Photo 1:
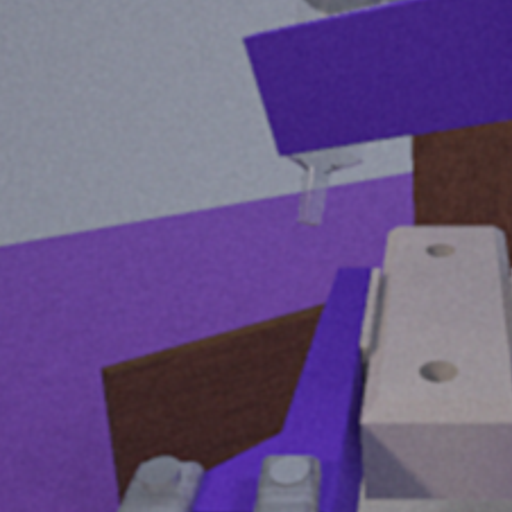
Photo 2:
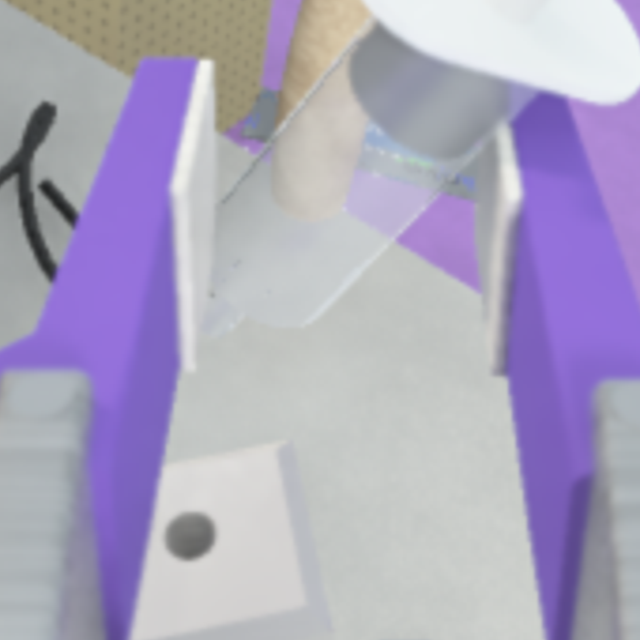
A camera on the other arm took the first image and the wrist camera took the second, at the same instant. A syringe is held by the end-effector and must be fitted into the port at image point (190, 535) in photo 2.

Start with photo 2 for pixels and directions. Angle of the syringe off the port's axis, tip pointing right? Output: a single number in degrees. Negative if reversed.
-31.4
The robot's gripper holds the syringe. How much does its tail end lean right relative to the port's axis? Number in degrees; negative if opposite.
31.4
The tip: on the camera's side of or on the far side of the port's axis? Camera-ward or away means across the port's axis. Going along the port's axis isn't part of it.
Far side
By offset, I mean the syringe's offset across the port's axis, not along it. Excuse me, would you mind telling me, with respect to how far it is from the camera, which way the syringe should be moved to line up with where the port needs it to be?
Nearer the camera
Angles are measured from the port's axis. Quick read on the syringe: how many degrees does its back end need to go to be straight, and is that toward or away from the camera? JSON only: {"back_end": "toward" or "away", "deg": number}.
{"back_end": "away", "deg": 9.0}
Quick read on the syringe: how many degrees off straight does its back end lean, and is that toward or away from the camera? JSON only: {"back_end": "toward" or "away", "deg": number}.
{"back_end": "toward", "deg": 9.0}
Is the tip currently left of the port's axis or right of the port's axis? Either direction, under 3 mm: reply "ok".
Right
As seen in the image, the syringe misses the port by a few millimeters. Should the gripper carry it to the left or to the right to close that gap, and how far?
To the left, 6 mm
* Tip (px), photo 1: [308, 223]
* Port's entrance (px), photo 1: [440, 250]
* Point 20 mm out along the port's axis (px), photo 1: [440, 149]
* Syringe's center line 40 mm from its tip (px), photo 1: [338, 24]
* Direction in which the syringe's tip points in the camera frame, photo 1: [-0.13, 0.99, -0.10]
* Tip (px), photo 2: [212, 322]
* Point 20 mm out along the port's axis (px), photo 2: [169, 430]
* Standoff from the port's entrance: 3 mm
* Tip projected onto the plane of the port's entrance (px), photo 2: [214, 336]
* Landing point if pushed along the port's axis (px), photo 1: [309, 236]
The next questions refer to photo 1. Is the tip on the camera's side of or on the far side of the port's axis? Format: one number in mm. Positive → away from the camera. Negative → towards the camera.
9
